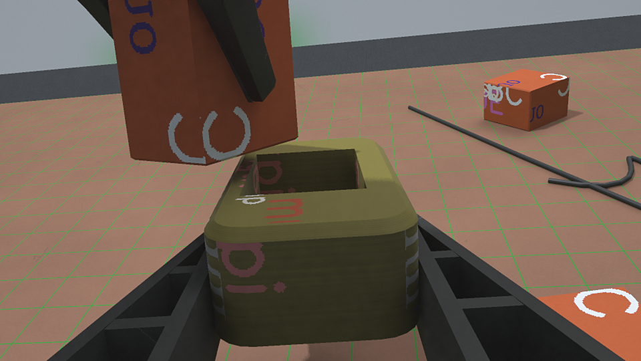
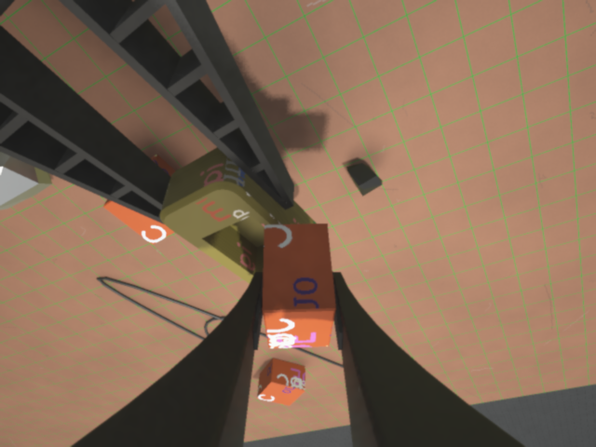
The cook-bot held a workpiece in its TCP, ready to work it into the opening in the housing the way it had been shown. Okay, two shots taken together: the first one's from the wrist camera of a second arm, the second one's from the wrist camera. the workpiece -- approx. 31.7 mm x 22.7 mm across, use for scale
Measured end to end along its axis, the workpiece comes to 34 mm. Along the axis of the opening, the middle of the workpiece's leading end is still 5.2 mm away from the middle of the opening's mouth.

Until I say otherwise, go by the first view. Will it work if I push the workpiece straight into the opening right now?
Not yet. Tilt the workpiece's tail end 3° toward the camera, pivoting on its leading end. Roll it 33° counterclockwise, as seen from its tail end. Shift the workpiece 19.0 mm right and 5.1 mm toward the camera. Then slide it straight in.
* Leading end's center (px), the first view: (219, 149)
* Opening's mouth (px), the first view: (304, 169)
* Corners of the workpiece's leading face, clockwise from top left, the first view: (135, 159), (228, 136), (295, 139), (206, 166)
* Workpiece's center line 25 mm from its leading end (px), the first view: (207, 37)
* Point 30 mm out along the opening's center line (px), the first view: (295, 33)
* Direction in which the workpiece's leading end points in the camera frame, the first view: [0.06, 0.97, 0.23]
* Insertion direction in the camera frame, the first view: [0.06, 0.96, 0.28]
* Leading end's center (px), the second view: (296, 247)
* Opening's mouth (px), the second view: (253, 249)
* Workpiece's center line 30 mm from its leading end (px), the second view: (298, 320)
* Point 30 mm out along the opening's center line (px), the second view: (247, 315)
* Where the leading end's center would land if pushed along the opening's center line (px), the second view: (296, 237)
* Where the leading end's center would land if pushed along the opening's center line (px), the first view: (221, 170)
